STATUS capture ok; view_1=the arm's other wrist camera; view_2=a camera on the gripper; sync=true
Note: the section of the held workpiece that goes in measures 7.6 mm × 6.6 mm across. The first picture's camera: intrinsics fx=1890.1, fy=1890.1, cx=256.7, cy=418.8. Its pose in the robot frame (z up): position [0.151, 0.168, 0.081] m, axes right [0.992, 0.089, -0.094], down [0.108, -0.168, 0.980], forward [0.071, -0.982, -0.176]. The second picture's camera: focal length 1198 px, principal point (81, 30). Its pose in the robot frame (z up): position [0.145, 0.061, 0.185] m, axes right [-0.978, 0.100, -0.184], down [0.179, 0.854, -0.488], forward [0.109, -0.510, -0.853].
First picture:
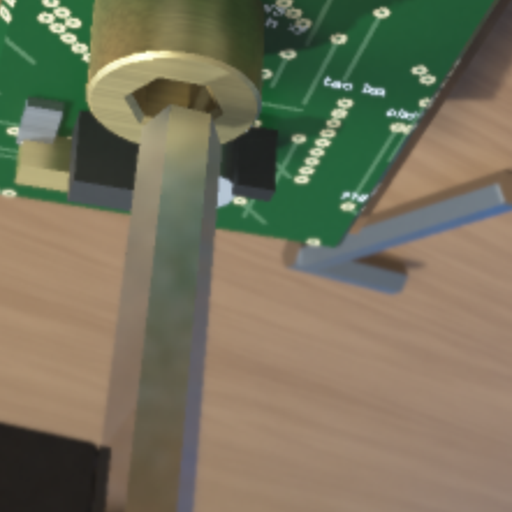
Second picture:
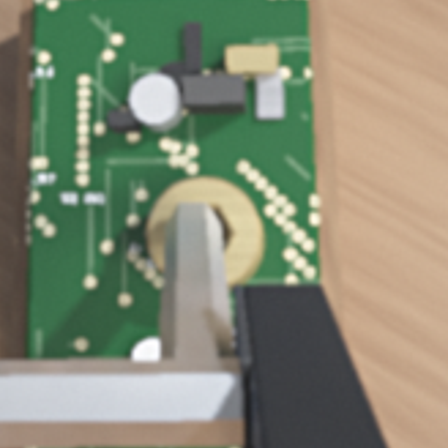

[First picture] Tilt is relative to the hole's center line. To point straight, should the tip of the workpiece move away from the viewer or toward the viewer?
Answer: toward

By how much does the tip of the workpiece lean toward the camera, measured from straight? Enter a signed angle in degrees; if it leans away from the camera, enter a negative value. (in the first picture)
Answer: -22°

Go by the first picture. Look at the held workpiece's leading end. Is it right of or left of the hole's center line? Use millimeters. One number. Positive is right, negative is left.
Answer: 0.9

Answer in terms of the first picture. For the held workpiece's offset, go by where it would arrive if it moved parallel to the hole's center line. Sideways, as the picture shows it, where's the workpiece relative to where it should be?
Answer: Too far right

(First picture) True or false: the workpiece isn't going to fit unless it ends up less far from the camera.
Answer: True

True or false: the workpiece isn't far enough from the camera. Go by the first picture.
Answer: False

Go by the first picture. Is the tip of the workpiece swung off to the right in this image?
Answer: Yes.

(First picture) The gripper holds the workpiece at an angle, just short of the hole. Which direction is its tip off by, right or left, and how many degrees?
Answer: Right, 2 degrees
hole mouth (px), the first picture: (174, 105)
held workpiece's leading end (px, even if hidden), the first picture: (182, 134)
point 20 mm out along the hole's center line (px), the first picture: (162, 297)
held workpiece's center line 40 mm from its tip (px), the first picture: (150, 439)
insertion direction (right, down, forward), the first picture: [0.03, -0.92, 0.40]
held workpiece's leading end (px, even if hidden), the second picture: (192, 224)
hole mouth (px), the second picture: (202, 233)
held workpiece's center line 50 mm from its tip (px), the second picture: (196, 353)
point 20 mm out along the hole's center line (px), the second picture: (187, 216)
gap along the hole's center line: 2.2 mm
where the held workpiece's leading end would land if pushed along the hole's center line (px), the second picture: (194, 225)
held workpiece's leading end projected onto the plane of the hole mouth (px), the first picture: (183, 113)
